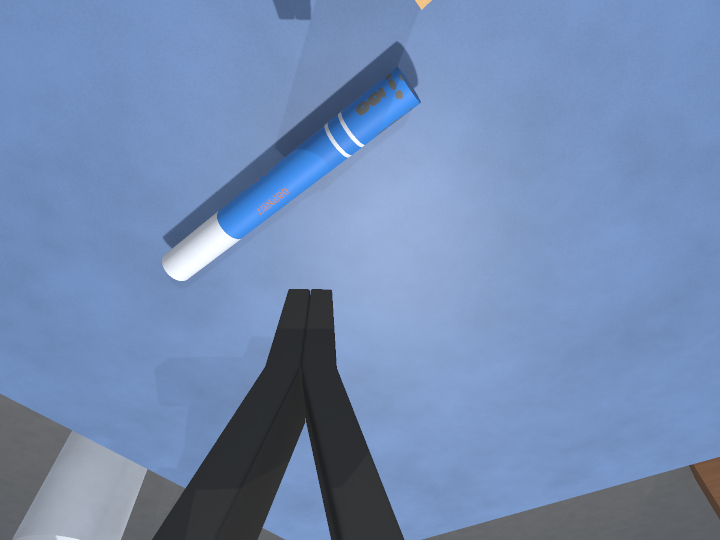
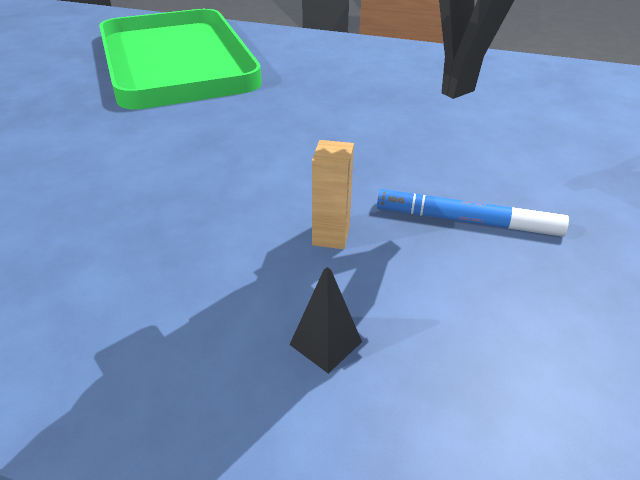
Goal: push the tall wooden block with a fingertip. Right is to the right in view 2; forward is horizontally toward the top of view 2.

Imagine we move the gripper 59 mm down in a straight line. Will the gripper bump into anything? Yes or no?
No
